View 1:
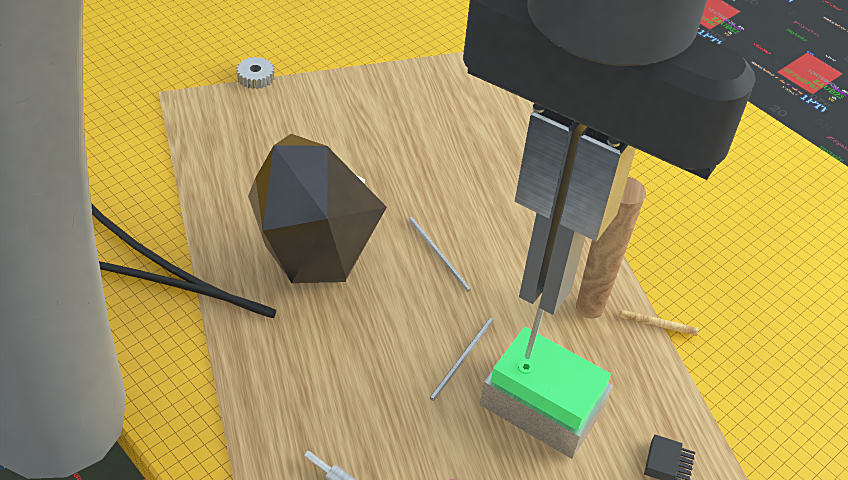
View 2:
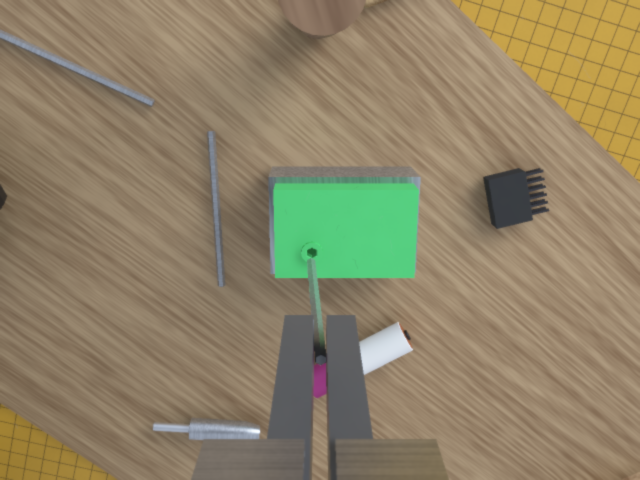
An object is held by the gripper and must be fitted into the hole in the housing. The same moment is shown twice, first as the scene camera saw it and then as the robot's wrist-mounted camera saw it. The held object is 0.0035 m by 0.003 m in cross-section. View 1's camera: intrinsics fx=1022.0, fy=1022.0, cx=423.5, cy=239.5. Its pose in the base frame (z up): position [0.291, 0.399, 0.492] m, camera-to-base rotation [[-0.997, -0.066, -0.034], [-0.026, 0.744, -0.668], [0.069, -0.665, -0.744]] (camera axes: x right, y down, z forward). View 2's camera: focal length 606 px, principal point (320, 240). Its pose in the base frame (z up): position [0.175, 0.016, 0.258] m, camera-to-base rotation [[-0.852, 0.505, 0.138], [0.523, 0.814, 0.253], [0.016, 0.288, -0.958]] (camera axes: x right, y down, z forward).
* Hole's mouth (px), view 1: (526, 366)
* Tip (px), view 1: (527, 356)
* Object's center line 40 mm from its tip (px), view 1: (539, 315)
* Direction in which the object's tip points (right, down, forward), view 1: [-0.07, 0.62, 0.79]
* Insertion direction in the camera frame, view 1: [-0.07, 0.67, 0.74]
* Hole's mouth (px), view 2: (311, 253)
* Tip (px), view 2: (311, 261)
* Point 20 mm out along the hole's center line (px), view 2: (312, 270)
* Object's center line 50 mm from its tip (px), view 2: (317, 325)
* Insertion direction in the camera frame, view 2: [-0.02, -0.29, 0.96]
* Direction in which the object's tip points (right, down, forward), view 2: [-0.05, -0.34, 0.94]
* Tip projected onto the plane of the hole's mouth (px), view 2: (310, 254)
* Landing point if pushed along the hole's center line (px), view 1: (525, 366)
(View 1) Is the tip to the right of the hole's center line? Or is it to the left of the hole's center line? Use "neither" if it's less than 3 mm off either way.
neither
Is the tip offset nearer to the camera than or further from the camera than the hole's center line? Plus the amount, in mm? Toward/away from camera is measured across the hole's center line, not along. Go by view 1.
Nearer, 0.3 mm
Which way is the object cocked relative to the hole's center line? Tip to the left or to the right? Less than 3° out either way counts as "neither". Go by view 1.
neither
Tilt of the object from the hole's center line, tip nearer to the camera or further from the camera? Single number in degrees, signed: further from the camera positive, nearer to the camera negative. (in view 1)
4
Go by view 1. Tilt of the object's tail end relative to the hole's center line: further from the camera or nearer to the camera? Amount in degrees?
Nearer, 4°
